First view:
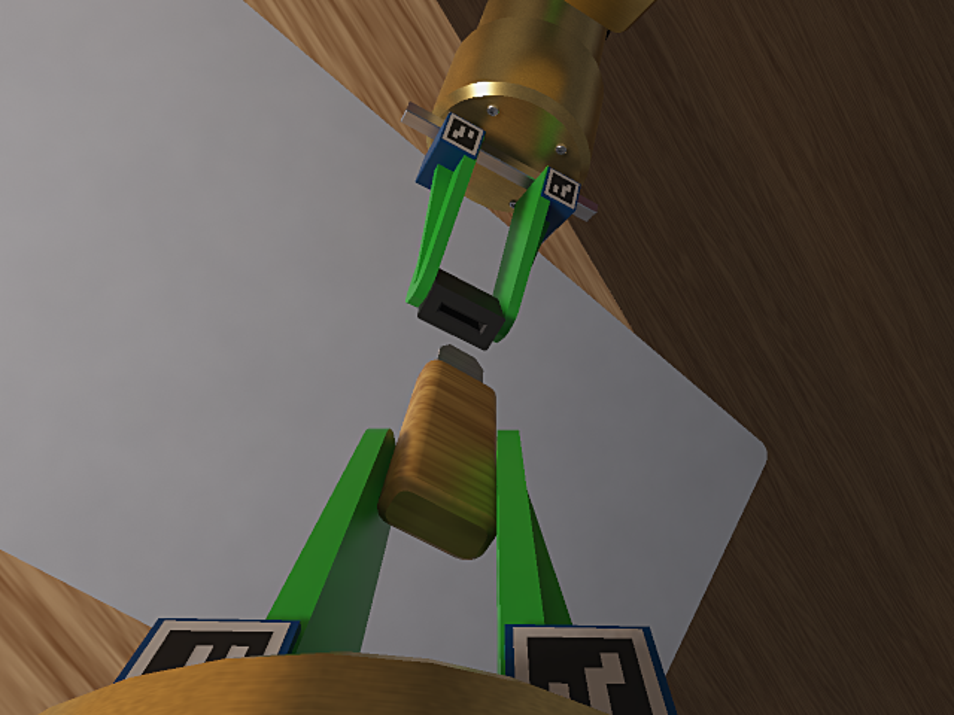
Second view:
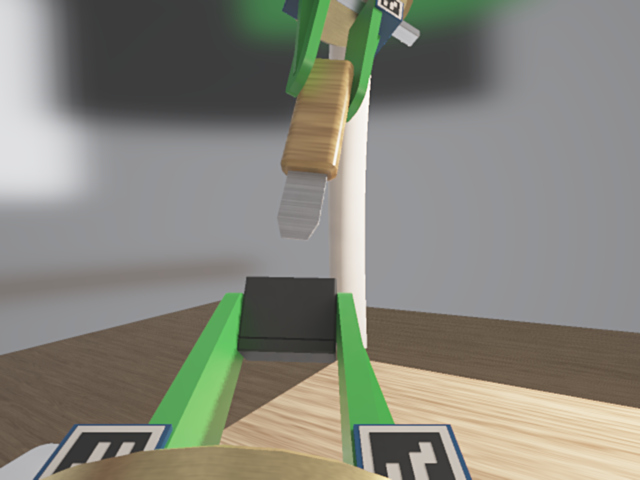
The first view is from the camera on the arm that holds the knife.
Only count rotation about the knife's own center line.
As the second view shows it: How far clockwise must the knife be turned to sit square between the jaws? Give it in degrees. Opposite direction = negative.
30

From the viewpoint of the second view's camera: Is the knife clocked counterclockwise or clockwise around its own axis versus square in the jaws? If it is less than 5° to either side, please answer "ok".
Counterclockwise

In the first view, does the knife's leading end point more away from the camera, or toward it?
Away

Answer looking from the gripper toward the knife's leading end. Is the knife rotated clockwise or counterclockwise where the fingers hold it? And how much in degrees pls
Clockwise, 30°
